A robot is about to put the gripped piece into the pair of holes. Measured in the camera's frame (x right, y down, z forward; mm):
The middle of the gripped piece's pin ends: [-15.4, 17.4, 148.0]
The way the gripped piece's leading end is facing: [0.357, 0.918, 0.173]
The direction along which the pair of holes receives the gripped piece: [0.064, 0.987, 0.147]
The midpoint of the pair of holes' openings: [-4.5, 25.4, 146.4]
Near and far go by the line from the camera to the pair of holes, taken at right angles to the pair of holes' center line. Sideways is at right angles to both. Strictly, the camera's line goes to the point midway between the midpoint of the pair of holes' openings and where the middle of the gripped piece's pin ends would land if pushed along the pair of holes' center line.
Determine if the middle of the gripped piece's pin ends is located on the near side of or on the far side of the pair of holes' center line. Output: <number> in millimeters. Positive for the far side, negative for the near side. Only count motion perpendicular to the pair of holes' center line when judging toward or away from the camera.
3.7
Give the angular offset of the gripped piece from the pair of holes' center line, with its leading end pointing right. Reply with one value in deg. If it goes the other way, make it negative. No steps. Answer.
17
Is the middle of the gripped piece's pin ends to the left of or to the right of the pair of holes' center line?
Left
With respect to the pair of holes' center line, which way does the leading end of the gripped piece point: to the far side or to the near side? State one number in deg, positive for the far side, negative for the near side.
1
